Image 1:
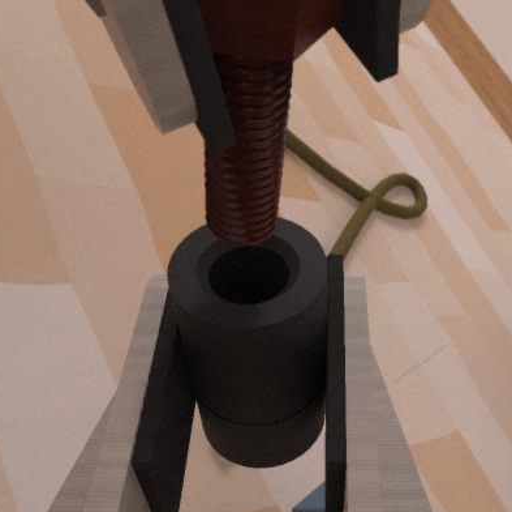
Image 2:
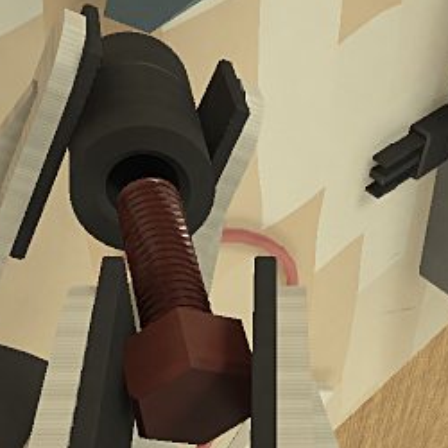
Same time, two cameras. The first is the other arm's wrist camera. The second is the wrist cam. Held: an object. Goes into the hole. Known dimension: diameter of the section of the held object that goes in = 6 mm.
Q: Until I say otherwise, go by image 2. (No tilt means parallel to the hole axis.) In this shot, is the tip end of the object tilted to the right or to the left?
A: It's tilted to the left.
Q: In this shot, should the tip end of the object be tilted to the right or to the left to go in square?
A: It should be tilted to the right.
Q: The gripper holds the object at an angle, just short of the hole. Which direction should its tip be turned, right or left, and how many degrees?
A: Right, 3 degrees
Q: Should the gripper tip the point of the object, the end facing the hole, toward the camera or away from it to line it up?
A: Away from it
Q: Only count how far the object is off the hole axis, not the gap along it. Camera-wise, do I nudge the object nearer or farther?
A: farther
